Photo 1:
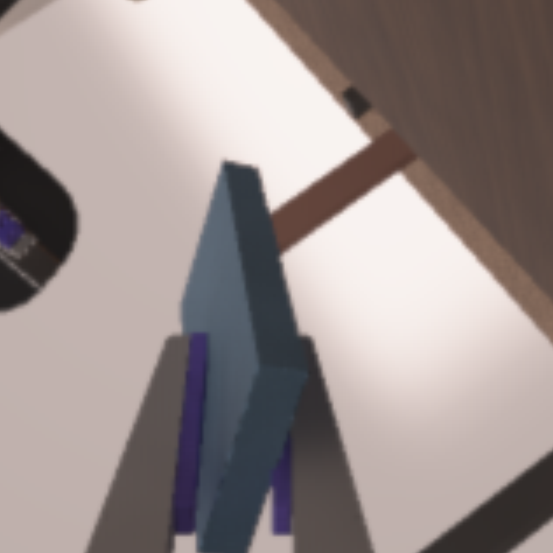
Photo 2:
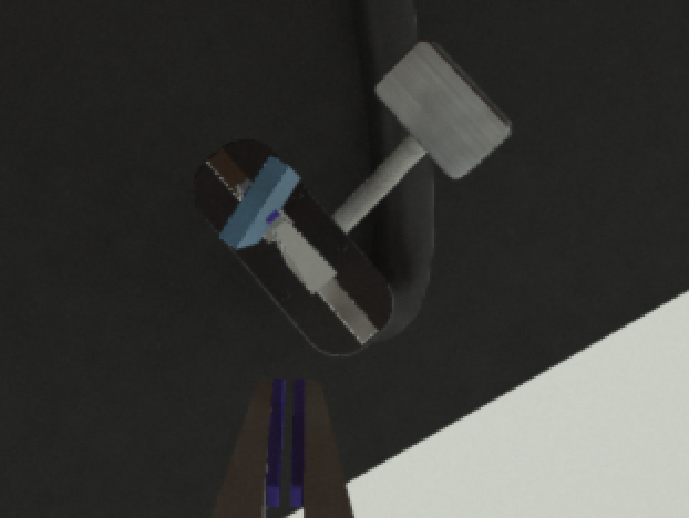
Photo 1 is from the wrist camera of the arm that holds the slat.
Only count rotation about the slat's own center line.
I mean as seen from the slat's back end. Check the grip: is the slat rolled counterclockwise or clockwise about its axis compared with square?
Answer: Clockwise

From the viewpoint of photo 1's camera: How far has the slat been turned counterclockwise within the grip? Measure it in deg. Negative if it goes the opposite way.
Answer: -16
